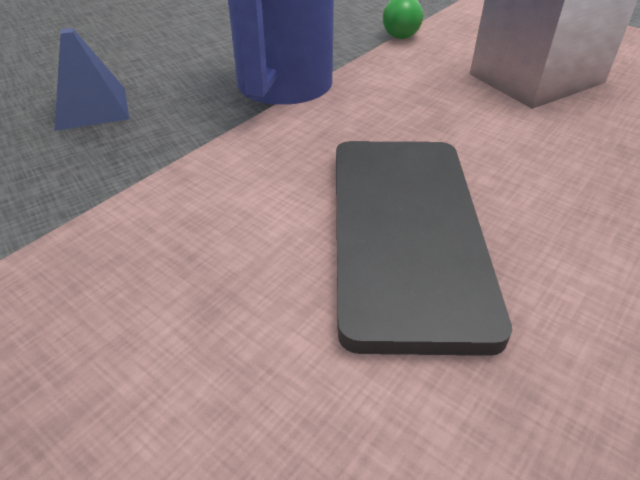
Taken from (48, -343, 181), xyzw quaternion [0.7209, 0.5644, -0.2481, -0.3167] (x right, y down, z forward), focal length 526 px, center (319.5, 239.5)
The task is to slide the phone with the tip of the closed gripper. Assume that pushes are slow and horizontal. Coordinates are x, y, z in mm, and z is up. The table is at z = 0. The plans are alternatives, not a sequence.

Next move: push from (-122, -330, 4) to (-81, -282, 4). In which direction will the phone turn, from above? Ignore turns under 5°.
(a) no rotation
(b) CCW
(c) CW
b

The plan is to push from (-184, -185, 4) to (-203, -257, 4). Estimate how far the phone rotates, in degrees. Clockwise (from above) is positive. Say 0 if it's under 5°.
-32

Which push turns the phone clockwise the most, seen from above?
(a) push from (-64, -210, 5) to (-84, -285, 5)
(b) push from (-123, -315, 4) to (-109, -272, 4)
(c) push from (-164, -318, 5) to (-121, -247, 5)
(a)

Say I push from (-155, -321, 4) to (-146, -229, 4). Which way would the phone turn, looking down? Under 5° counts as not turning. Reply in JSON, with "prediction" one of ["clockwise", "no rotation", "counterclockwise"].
{"prediction": "clockwise"}

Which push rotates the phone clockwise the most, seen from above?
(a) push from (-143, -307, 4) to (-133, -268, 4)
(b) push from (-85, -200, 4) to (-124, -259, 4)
(b)

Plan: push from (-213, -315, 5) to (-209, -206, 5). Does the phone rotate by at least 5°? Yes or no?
Yes

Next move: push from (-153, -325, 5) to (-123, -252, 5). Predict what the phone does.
It slides, and turns counterclockwise by about 25° (seen from above).

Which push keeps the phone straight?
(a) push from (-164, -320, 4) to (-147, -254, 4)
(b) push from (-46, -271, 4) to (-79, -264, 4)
(b)
